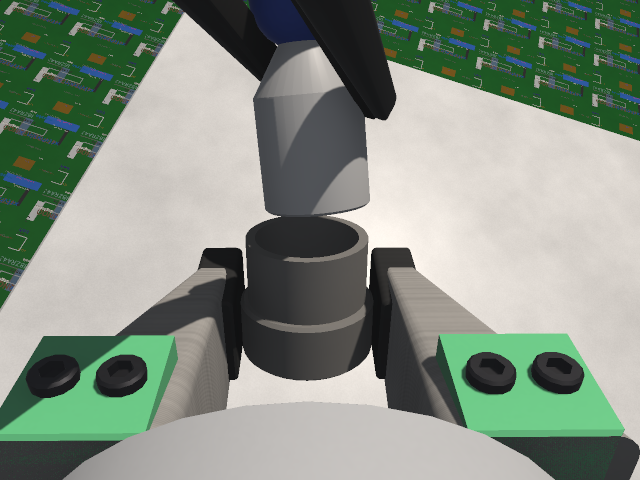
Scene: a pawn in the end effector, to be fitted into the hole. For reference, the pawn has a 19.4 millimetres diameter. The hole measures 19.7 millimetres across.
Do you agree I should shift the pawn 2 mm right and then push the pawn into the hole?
Not yet. That move goes the wrong way. Tilt the pawn's rear end 5 degrees right and 9 degrees closer to the camera, pivoting on its leading end. Shift the pawn 2 mm left. Then slide it straight in.
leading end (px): [317, 206]
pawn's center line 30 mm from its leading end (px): [302, 35]
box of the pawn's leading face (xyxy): [268, 196, 367, 217]
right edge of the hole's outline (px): [358, 236]
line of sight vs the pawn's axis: 79 degrees
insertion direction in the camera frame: [0.00, 0.92, 0.40]
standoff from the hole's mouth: 6 mm
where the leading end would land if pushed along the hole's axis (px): [317, 236]
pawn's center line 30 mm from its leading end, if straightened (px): [318, 34]
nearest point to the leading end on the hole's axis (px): [306, 206]
